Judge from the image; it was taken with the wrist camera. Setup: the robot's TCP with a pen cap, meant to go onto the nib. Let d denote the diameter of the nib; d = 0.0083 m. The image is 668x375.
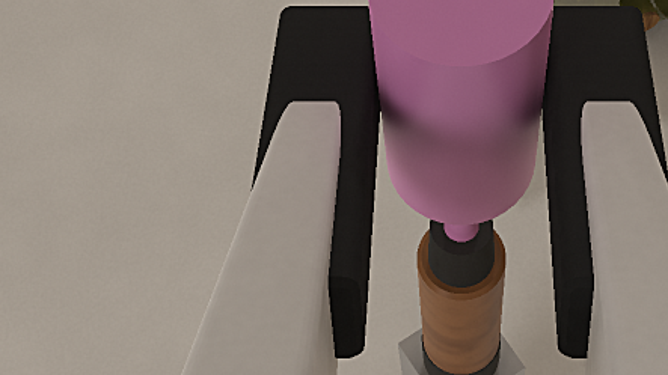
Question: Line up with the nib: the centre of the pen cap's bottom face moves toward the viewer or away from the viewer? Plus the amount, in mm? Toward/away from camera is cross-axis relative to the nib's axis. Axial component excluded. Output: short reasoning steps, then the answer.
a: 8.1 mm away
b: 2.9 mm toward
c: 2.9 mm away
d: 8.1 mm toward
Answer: Lower end at [461, 157], nib at [461, 203]
Gap along the axis ≈ 29.1 mm
Pushed straight on, it lands at [461, 271]
Its miss has a component of 68.0 px toward the viewer
Scale that way ≈ 8.41 px/mm
Offset = 68.0 / 8.41 = 8.1 mm
So: a
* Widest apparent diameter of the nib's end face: 22 px
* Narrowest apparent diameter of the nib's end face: 20 px
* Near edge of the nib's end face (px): [461, 213]
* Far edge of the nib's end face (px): [461, 193]
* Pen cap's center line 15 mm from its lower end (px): [461, 77]
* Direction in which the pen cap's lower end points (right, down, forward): [0.00, 0.48, 0.88]
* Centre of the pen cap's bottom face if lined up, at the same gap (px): [461, 79]
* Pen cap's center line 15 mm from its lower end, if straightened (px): [461, 77]
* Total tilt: 0 degrees
